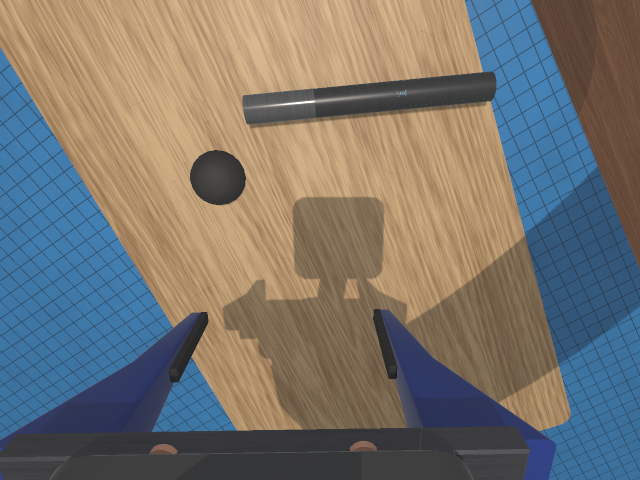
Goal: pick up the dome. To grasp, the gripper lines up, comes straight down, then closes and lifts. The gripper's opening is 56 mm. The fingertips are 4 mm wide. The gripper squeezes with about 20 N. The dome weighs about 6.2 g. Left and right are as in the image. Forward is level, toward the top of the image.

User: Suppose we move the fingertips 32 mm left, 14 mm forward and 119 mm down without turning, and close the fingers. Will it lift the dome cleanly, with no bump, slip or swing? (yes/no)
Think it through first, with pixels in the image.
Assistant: Open fingertips: (205, 197) and (296, 196)
Their height above the table: 9 mm
Way in: a finger hits the dome at (202, 196).
Answer: no
